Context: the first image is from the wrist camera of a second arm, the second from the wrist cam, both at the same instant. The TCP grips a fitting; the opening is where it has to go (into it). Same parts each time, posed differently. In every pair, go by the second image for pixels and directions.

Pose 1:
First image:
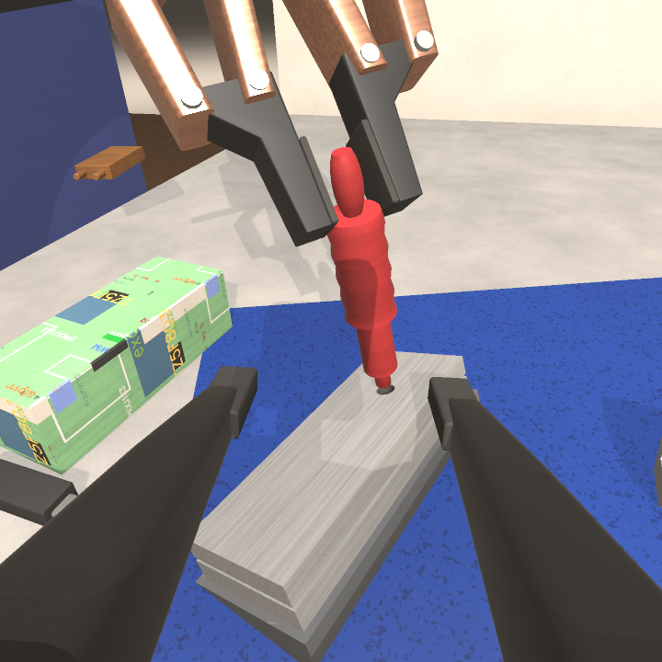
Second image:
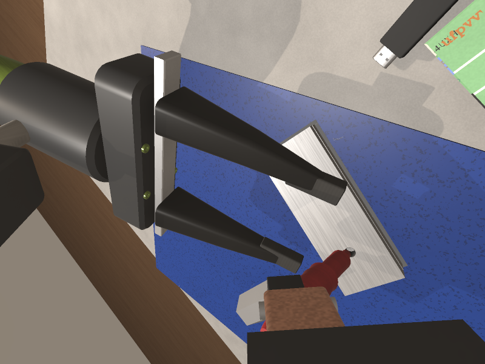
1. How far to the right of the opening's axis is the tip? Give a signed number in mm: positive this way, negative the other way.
-2
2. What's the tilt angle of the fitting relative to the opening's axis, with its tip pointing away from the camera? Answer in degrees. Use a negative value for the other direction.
1
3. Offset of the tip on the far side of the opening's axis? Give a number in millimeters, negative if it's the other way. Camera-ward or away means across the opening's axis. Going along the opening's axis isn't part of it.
-1
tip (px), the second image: (346, 253)
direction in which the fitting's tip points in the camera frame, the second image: [0.65, -0.19, 0.73]
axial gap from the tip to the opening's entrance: 4 mm

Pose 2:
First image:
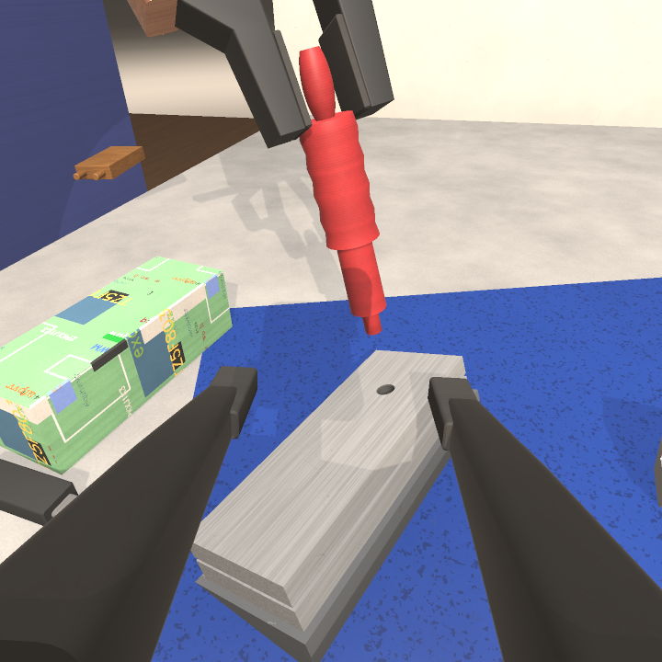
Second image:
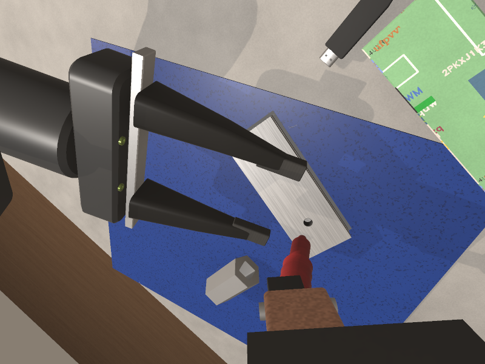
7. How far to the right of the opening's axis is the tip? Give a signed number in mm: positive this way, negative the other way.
-4
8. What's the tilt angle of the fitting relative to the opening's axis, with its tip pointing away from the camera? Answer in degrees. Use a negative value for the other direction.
0
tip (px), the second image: (302, 238)
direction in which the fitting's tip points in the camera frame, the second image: [0.28, -0.29, 0.91]
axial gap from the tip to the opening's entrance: 23 mm

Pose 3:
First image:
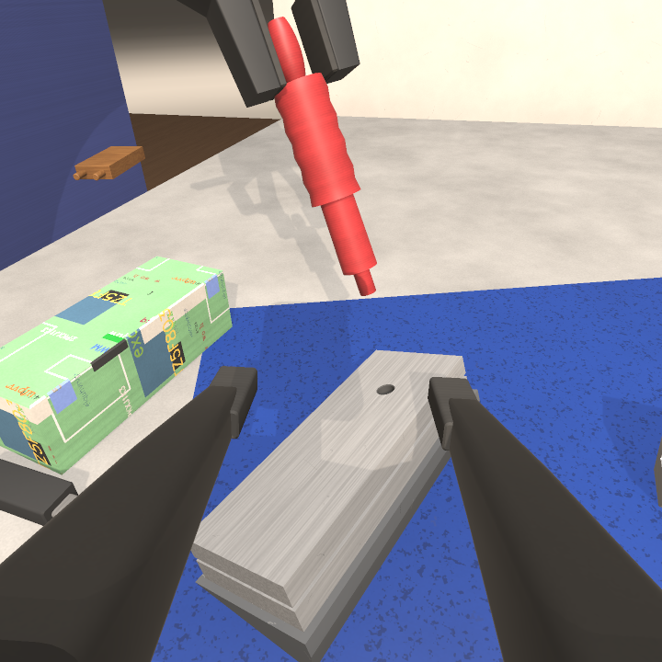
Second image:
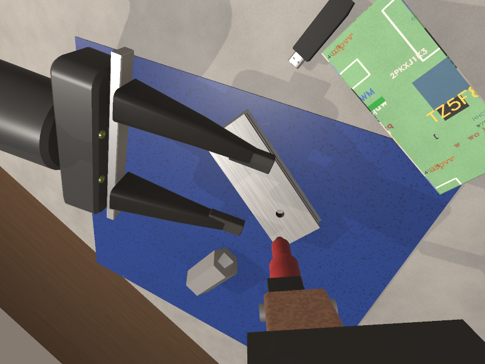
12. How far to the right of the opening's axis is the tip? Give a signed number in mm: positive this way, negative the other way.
1
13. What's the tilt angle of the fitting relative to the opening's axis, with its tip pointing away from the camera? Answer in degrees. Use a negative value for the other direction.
2
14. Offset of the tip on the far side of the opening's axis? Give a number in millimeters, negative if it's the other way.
3
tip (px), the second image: (279, 240)
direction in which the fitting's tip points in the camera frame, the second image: [0.06, -0.26, 0.96]
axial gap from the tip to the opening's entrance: 34 mm

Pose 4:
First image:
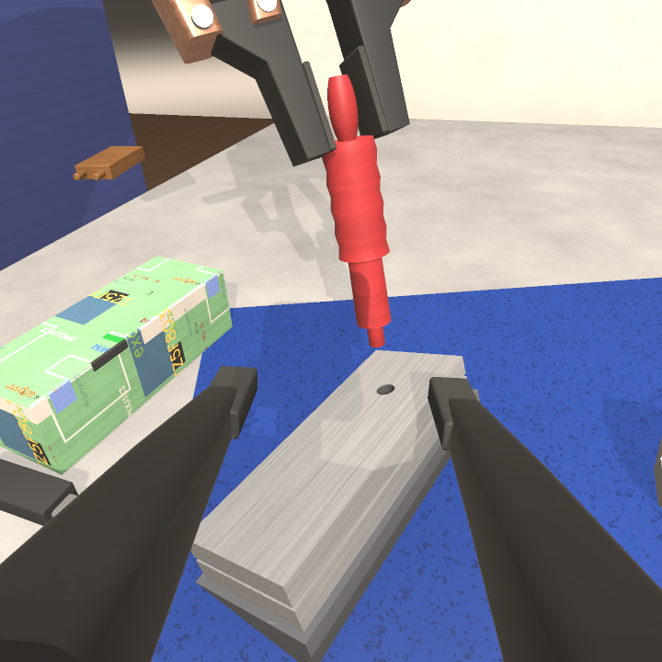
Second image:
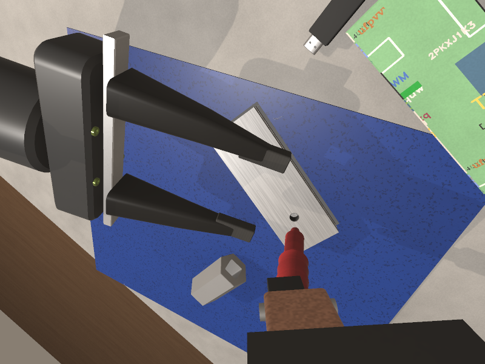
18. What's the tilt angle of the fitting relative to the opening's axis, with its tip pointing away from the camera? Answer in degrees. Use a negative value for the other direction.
-5
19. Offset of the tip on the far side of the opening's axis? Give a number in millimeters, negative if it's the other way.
1
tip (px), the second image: (295, 230)
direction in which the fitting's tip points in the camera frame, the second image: [0.21, -0.38, 0.90]
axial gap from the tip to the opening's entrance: 17 mm

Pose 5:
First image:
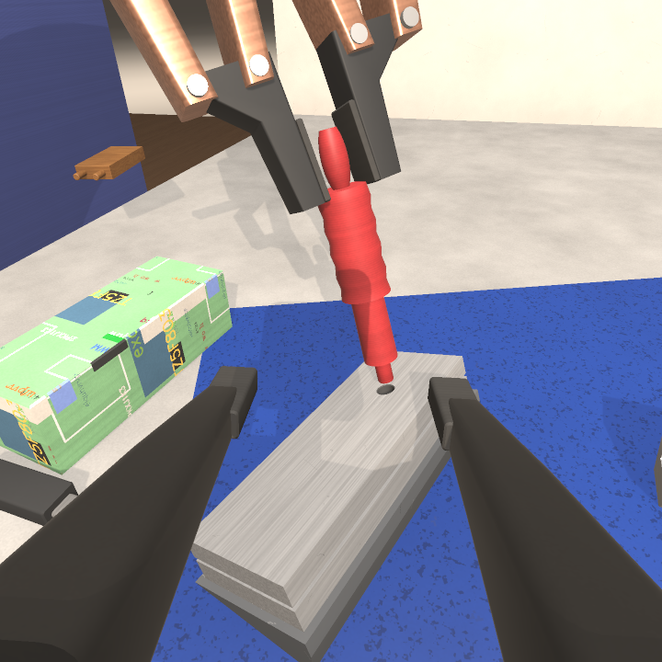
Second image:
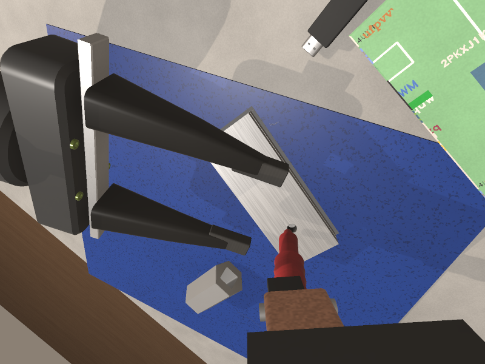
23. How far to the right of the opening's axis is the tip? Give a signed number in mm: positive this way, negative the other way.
-3
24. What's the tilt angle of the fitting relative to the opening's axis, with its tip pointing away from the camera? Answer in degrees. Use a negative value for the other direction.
-2
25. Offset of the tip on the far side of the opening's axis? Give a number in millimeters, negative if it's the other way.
0
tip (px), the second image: (287, 232)
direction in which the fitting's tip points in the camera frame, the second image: [0.14, -0.35, 0.92]
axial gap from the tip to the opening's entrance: 5 mm
